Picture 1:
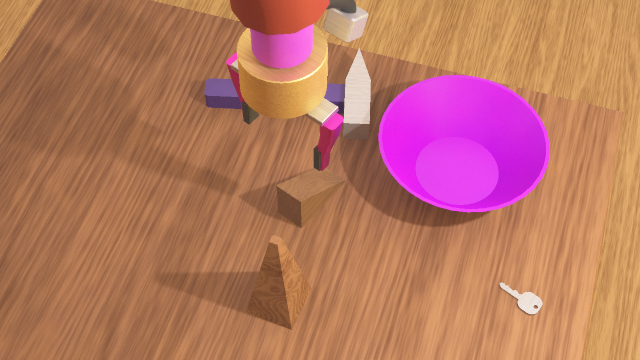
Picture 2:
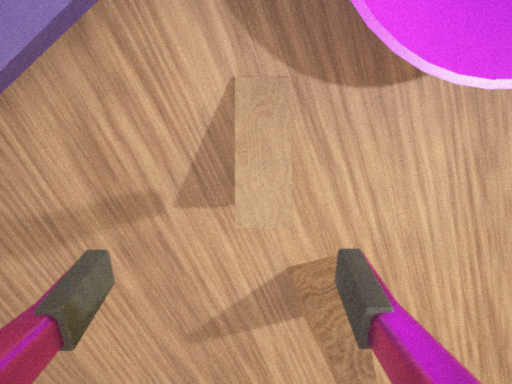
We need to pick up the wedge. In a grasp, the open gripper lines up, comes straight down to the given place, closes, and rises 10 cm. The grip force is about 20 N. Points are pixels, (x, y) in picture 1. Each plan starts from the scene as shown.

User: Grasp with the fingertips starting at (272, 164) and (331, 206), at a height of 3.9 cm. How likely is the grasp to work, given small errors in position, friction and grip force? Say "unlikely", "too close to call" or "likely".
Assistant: unlikely

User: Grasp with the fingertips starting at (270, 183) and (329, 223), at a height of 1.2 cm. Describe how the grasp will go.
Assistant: It's held firmly, and lifts cleanly.

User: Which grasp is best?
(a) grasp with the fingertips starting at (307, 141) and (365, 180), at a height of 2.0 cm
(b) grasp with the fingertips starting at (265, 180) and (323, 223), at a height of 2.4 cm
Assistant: (b)

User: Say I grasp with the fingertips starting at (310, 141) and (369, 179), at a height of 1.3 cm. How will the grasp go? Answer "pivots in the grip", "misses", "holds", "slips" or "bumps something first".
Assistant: bumps something first

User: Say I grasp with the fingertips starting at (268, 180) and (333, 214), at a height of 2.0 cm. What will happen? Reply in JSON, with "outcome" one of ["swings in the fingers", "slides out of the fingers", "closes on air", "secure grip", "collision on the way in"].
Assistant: {"outcome": "secure grip"}

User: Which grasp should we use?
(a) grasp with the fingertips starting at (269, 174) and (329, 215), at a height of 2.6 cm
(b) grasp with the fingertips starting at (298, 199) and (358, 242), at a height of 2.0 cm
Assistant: (a)

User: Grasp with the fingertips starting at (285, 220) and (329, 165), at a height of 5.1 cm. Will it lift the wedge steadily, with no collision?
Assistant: No.

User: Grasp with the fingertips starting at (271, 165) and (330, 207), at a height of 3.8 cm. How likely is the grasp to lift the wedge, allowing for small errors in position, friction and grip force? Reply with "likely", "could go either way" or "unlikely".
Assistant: could go either way
